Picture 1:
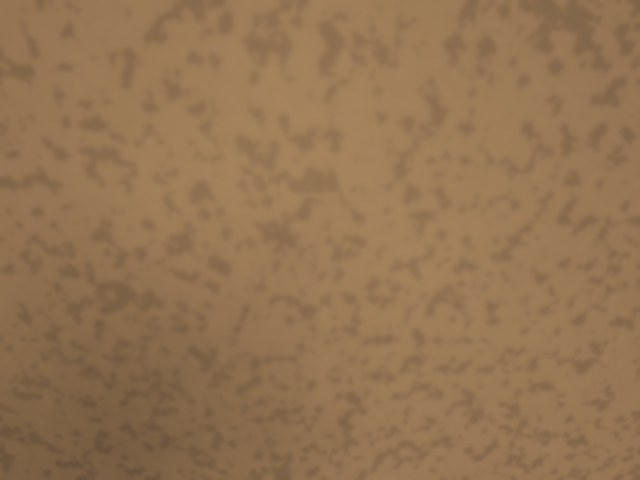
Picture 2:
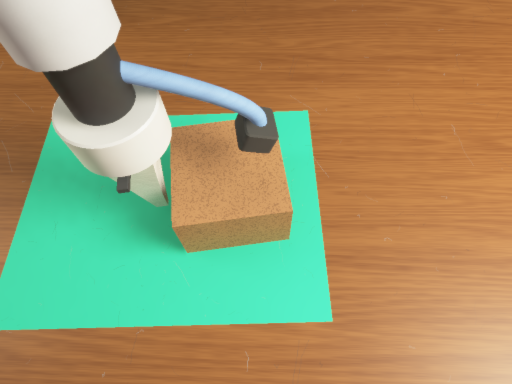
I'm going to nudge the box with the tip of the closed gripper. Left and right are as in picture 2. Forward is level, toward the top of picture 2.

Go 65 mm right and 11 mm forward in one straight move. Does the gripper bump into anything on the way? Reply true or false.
true
